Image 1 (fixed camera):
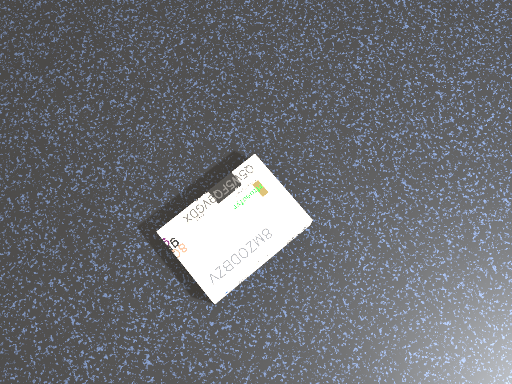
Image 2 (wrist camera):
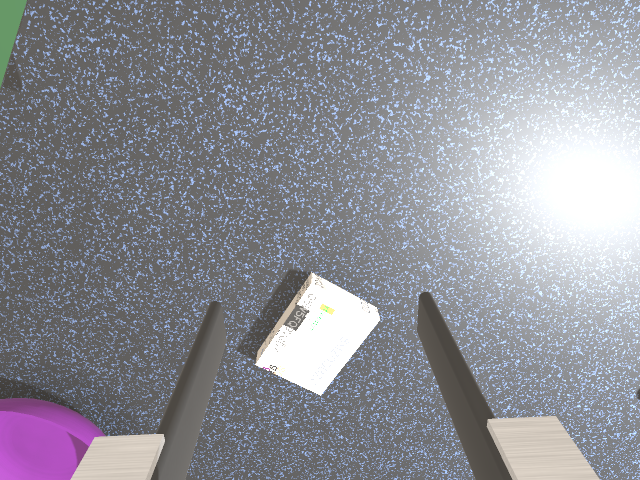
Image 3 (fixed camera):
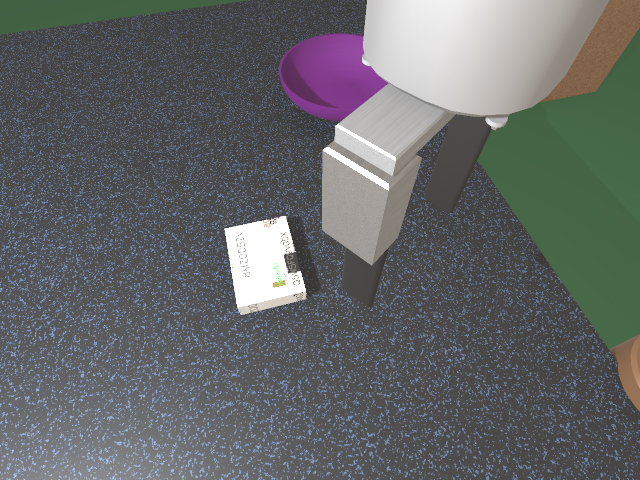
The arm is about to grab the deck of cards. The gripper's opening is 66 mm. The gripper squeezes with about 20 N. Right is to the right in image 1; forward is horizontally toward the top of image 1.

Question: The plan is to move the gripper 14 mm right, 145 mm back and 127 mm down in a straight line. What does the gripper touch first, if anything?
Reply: Nothing
